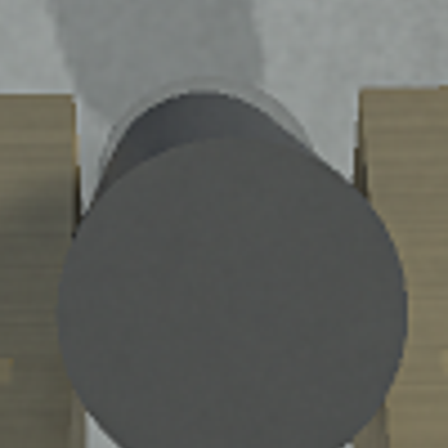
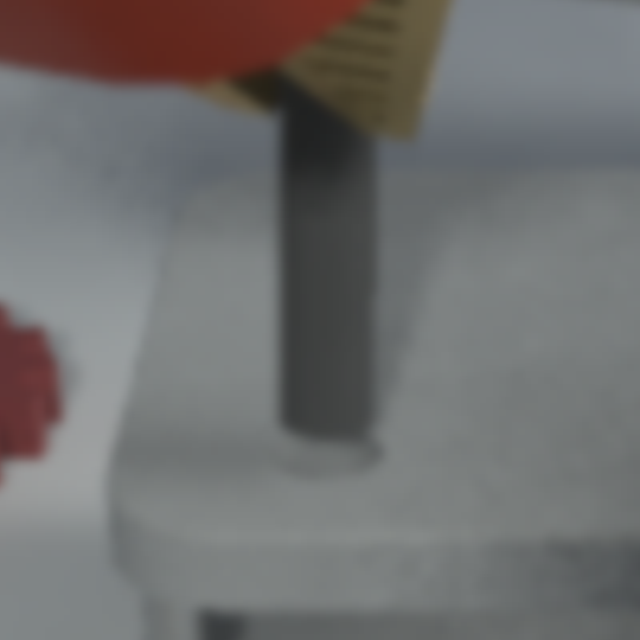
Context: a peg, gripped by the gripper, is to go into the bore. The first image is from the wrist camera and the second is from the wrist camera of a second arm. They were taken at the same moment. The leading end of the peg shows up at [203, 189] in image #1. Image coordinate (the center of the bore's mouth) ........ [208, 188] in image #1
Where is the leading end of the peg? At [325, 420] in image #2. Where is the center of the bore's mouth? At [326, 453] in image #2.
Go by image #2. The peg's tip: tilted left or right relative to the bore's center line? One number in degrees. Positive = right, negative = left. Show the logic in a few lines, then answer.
Tip at [325, 420]
20 mm back along its center line: [327, 193]
If it were straight, that would be at [314, 196]
The difference has a component of 13.5 px right
At about 12.44 px/mm, that's 13.5 / 12.44 = 1.1 mm
Its tail end leans asin(1.1 / 20) = 3° that way, so its tip points left
=> -3
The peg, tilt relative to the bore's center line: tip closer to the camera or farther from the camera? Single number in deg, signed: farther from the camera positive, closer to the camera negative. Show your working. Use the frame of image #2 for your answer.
Tip at [325, 420]
20 mm back along its center line: [327, 193]
If it were straight, that would be at [314, 196]
The difference has a component of 3.3 px farther from the camera
At about 4.68 px/mm, that's 3.3 / 4.68 = 0.7 mm
Its tail end leans asin(0.7 / 20) = 2° that way, so its tip points closer to the camera
=> -2
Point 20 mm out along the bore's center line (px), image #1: [198, 254]
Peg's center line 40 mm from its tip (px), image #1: [224, 279]
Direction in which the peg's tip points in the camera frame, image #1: [-0.01, -0.05, 1.00]
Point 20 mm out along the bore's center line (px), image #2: [315, 232]
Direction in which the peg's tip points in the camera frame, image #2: [-0.07, 0.86, 0.51]
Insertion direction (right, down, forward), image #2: [-0.02, 0.84, 0.55]
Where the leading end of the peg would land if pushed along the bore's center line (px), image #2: [326, 451]
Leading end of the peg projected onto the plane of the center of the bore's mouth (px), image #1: [205, 181]
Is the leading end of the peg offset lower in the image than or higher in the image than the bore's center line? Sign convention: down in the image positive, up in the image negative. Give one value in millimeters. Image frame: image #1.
-0.3
